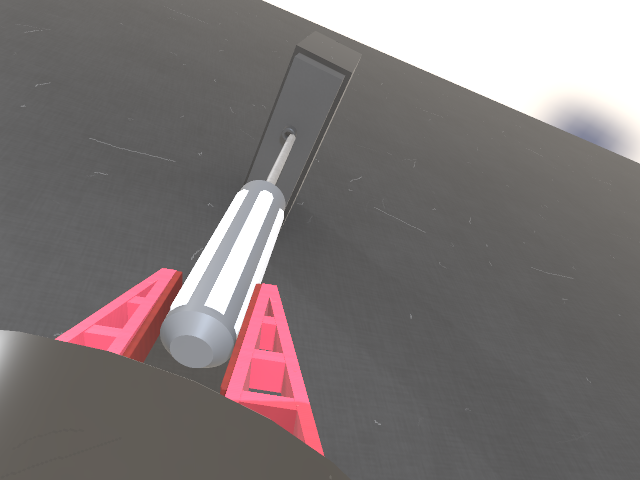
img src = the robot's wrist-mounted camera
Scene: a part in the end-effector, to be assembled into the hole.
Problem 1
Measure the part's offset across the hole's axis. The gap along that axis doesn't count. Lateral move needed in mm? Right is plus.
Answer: -2 mm

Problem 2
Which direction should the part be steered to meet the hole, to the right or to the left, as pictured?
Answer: It should be steered to the left.

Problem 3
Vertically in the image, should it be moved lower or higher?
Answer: Higher

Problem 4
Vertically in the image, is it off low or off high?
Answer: Low

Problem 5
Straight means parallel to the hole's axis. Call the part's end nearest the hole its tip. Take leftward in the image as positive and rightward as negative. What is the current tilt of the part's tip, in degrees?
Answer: 4°
